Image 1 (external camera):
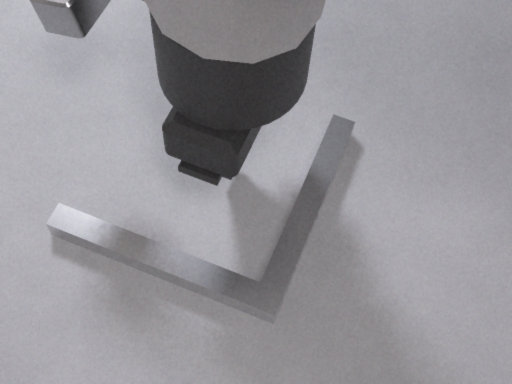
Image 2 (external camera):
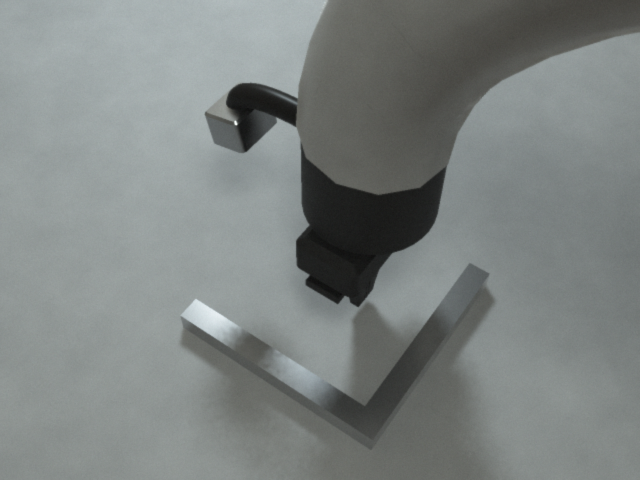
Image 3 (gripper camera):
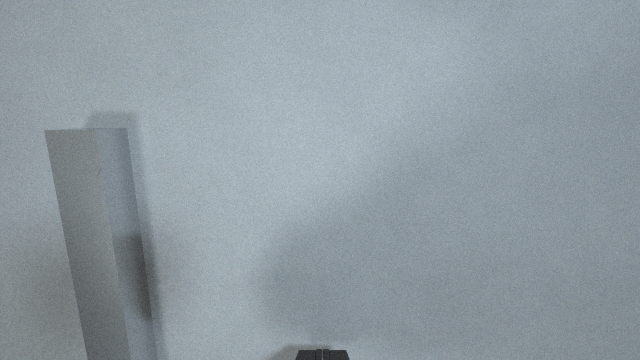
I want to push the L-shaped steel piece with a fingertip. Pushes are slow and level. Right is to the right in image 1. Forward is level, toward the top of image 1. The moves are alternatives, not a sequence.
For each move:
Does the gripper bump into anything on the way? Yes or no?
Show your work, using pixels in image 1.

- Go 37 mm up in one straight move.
Path of the gripper's tip: (231, 167) to (232, 134)
Height above the table: 8 mm to 45 mm
Nothing is in the way.
Answer: No

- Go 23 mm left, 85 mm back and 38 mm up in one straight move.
Path of the gripper's tip: (231, 167) to (185, 271)
Height above the table: 8 mm to 46 mm
Nothing is in the way.
Answer: No

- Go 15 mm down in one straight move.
Path of the gripper's tip: (231, 167) to (231, 180)
Height above the table: 8 mm to -8 mm
After 8 mm, a finger hits the table at (227, 173).
Answer: Yes
